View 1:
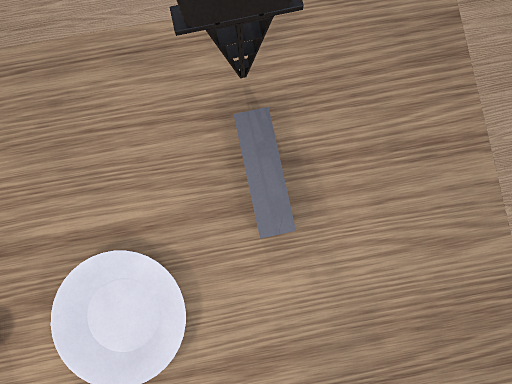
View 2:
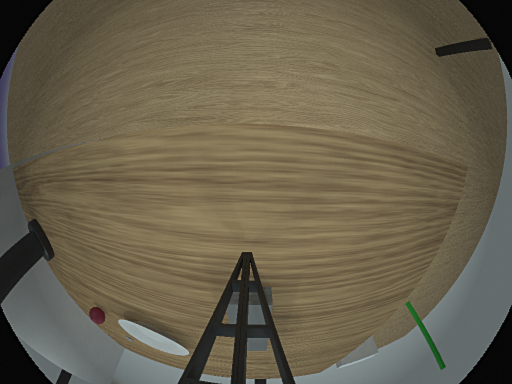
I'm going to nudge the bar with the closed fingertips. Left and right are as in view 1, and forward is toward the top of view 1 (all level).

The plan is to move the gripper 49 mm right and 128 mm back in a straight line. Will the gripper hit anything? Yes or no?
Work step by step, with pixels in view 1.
Path of the gripper's tip: (242, 75) to (286, 187)
Height above the table: 6 mm to 6 mm
After 43 mm, a finger hits the bar at (255, 109).
Answer: Yes
